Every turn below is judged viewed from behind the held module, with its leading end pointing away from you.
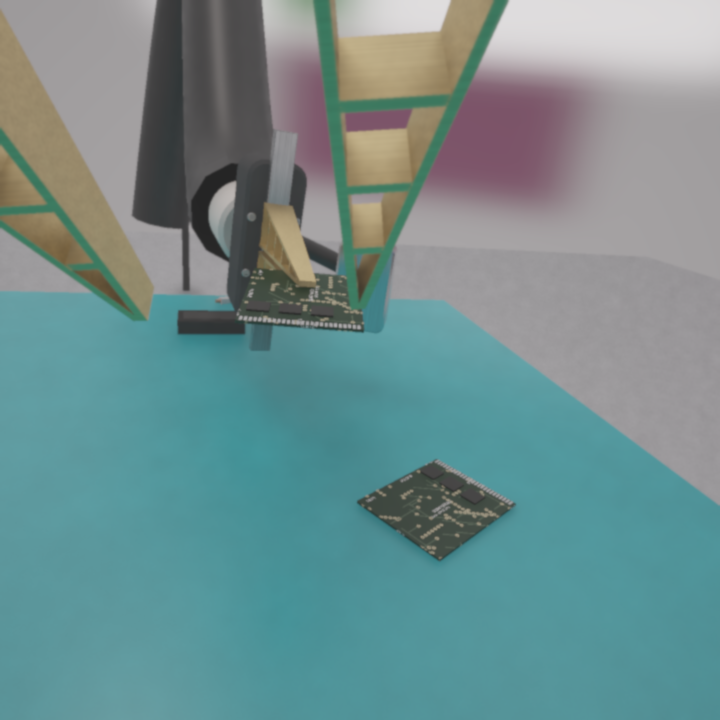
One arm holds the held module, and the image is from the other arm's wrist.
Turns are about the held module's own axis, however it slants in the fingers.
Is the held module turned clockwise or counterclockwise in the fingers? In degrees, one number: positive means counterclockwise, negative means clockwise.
-4.5
